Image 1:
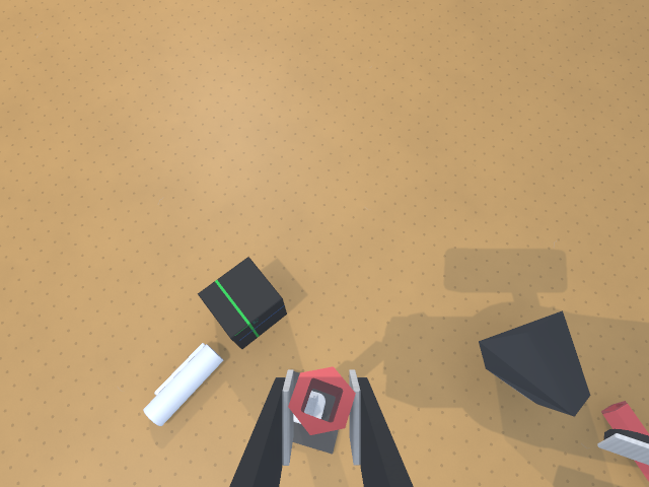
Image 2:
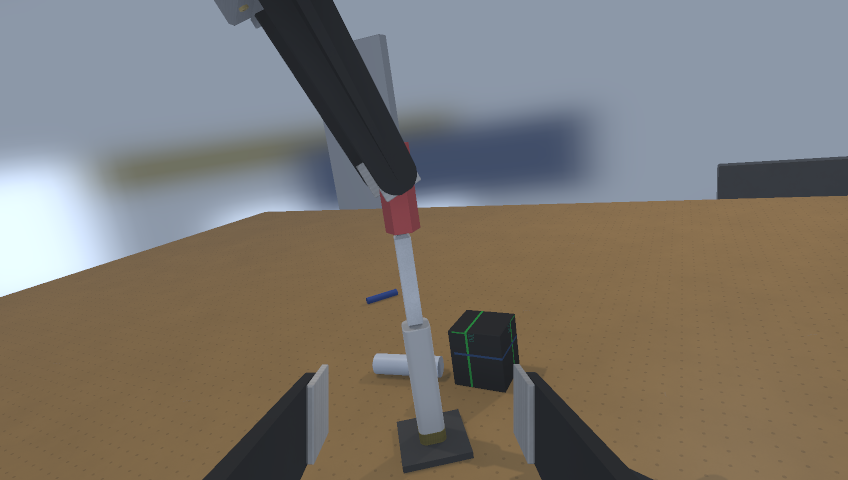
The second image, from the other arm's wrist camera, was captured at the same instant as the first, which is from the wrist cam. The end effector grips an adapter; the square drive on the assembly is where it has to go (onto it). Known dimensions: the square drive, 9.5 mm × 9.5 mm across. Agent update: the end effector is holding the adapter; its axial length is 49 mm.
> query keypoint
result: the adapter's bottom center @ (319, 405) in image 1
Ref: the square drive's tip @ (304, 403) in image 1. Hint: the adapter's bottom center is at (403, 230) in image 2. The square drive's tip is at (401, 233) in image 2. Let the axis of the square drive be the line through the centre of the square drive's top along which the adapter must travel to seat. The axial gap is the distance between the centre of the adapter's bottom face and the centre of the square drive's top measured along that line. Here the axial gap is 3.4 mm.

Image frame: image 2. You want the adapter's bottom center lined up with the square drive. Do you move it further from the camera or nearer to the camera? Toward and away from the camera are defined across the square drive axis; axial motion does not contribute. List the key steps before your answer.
Bottom at (403, 230), square drive at (401, 233)
Gap along the axis ≈ 3.4 mm
Pushed straight on, it lands at (404, 236)
Its miss has a component of 2.6 px nearer to the camera
Scale that way ≈ 0.42 px/mm
Offset = 2.6 / 0.42 = 6.2 mm
Answer: Further

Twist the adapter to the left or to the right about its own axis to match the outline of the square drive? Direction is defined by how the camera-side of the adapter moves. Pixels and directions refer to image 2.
Right
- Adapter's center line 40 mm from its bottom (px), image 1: (321, 401)
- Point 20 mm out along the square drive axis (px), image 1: (302, 401)
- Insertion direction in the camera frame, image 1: [-0.01, 0.37, 0.93]
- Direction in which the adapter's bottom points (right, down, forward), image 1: [-0.02, 0.37, 0.93]
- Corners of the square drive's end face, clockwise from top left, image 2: (394, 233), (407, 231), (408, 234), (395, 236)
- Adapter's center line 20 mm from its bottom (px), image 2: (398, 196)
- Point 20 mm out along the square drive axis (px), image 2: (396, 200)
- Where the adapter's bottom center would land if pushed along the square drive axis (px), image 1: (319, 405)
